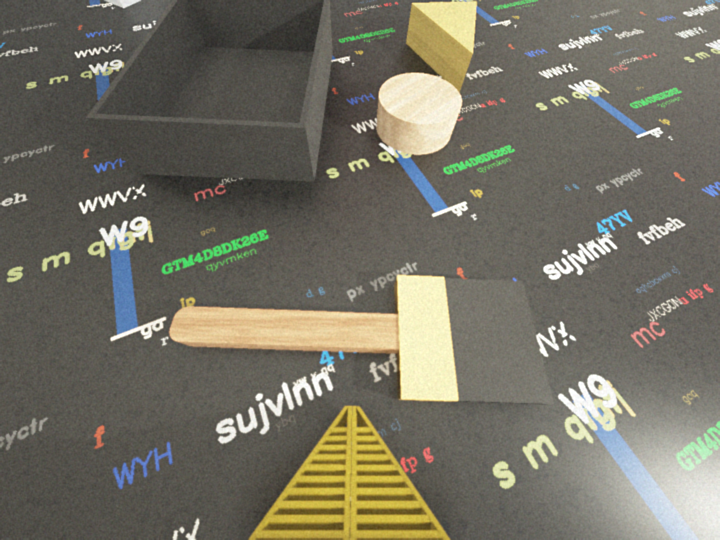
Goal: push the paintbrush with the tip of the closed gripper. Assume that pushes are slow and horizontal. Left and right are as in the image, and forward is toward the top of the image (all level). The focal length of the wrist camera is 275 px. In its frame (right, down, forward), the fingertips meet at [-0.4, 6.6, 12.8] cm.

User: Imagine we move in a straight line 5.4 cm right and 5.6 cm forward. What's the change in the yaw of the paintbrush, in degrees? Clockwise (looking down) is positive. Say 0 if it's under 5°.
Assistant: -25

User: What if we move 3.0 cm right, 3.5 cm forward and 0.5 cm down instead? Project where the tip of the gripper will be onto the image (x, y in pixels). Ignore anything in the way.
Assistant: [408, 340]

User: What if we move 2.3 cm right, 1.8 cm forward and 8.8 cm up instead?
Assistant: [464, 323]

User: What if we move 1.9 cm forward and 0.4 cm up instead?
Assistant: [352, 369]

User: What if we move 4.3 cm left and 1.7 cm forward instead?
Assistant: [263, 373]

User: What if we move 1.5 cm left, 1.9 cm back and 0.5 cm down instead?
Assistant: [318, 459]
